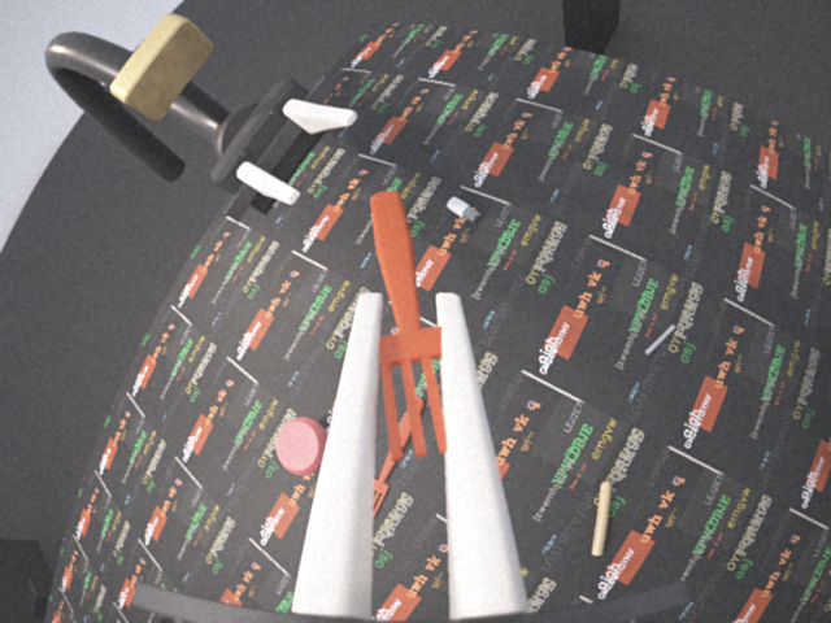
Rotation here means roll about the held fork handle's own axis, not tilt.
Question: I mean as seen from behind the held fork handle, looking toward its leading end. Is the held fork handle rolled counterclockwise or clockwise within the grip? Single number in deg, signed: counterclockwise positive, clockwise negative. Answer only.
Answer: 7
